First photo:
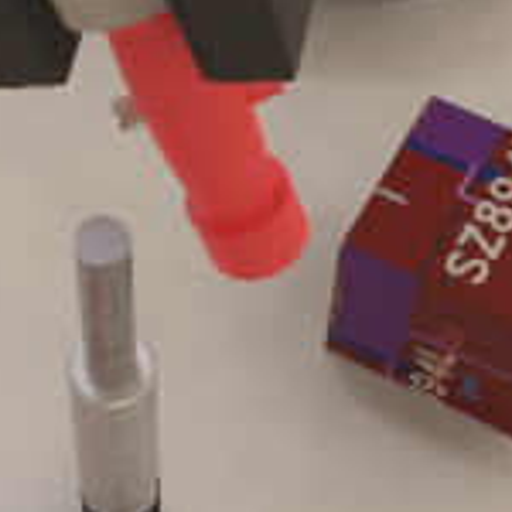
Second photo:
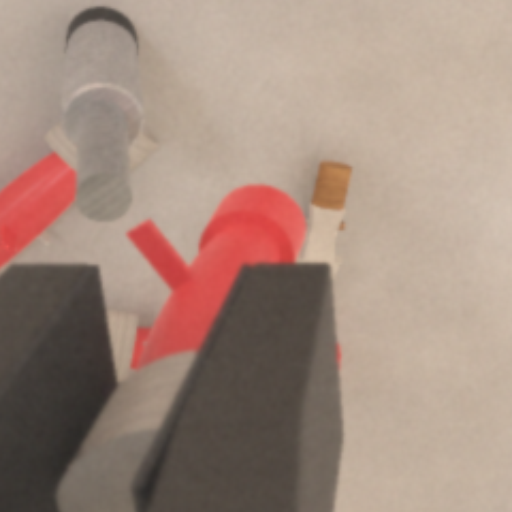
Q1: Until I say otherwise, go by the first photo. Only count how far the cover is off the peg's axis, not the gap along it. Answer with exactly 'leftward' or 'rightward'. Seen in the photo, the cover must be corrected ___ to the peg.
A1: leftward

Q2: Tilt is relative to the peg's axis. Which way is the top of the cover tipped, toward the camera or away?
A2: away

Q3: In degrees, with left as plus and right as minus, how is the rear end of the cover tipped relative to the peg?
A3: +17°

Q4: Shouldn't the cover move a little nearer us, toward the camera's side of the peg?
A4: No

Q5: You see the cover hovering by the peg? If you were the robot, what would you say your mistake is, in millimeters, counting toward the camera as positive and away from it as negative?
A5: +6.5 mm
